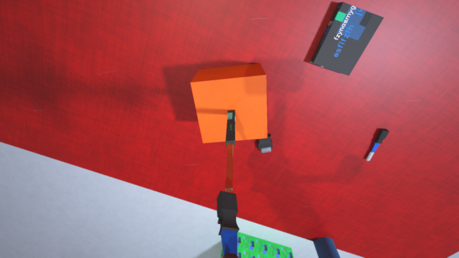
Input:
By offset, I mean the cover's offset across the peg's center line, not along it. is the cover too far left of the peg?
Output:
yes

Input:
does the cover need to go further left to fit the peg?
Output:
no

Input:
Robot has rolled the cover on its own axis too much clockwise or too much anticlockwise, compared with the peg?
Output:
clockwise

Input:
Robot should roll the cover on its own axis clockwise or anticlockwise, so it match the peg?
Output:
anticlockwise

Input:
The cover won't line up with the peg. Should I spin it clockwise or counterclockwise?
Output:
Spin it 26° counterclockwise.

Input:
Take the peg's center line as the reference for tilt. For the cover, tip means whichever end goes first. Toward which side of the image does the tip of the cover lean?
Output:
Left

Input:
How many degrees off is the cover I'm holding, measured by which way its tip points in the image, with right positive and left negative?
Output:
-5°

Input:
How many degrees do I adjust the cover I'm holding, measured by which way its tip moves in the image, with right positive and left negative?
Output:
5°

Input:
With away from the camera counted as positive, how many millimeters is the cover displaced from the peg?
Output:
-3.4 mm

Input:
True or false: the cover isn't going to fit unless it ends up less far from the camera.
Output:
False
